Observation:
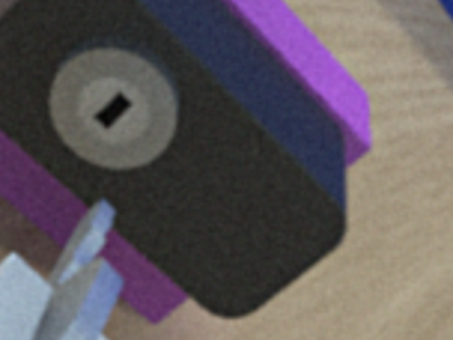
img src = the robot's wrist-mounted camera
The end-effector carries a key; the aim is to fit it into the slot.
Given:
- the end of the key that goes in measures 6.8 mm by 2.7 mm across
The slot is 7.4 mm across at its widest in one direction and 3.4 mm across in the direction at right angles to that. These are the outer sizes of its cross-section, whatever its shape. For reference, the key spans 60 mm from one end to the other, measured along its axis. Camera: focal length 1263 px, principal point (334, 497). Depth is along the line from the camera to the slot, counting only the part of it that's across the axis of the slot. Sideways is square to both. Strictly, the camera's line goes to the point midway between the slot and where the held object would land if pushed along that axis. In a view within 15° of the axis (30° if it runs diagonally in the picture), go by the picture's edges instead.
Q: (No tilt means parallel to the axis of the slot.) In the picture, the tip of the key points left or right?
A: right
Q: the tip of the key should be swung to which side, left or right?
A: left
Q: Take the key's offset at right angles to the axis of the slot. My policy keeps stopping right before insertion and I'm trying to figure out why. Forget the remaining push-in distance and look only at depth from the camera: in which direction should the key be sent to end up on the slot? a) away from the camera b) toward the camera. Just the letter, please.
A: a
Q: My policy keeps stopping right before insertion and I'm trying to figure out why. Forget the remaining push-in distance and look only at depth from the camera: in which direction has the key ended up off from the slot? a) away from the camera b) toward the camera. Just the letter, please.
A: b
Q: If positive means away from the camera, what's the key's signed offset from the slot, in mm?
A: -2.8 mm
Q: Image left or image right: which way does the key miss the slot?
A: Image right
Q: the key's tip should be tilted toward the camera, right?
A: yes
